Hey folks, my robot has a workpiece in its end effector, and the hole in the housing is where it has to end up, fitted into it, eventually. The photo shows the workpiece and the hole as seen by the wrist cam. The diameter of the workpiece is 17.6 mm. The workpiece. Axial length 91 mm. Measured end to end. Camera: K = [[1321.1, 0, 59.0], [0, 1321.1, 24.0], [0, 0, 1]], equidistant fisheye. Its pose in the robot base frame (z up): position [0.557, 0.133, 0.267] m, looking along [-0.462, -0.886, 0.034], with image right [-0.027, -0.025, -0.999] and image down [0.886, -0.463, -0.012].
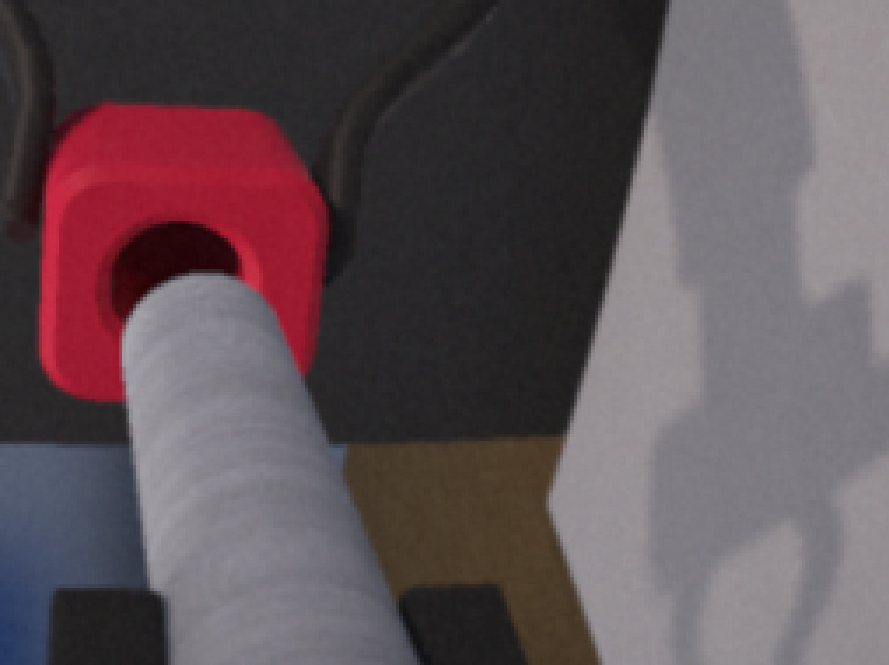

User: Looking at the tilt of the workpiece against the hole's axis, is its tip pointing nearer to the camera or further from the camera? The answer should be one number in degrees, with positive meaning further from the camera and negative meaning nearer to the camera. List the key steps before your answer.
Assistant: If it were straight, the workpiece would be seen about 26° from end-on
It's seen about 25° from end-on
Its back end leans 26 - 25 = 1° nearer to the camera, so its tip points further from the camera
=> 1
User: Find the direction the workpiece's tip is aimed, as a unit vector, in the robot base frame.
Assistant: [-0.61, -0.79, 0.04]
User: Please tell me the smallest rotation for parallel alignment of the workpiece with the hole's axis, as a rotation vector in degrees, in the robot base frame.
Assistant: [0, 0, -1]
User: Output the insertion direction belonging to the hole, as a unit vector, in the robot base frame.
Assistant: [-0.62, -0.78, 0.03]
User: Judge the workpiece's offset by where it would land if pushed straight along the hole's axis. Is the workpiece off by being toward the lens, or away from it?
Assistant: Toward the lens, 4.8 mm.
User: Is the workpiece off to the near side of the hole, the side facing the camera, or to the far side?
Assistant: near
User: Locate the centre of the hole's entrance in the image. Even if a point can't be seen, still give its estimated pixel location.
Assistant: [178, 290]
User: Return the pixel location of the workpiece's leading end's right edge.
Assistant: [267, 327]
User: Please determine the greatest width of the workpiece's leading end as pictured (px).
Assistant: 138 px
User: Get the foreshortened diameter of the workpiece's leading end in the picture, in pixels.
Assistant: 123 px
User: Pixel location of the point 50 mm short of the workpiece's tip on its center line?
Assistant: [269, 604]
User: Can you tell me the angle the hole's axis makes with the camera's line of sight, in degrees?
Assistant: 23°
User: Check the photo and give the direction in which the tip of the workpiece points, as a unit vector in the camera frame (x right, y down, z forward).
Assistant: [-0.01, -0.18, 0.98]
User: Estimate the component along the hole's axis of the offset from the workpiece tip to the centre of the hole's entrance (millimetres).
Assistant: 27.6 mm
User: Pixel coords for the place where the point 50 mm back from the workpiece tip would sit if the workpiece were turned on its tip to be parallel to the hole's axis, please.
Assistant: [263, 611]
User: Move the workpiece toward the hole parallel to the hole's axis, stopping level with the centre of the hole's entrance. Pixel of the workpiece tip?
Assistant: [179, 255]
